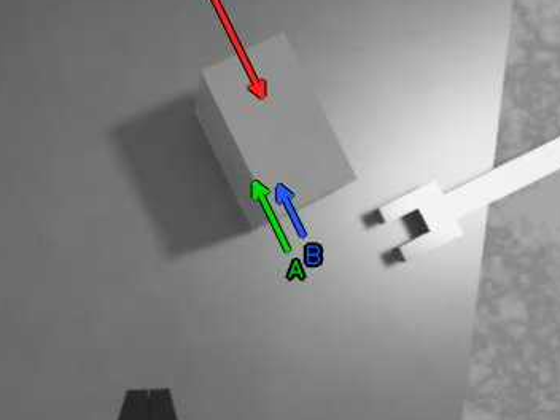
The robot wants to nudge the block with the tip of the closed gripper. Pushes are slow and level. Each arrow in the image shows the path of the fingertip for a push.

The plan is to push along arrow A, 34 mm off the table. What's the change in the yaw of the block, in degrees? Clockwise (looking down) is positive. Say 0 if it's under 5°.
18
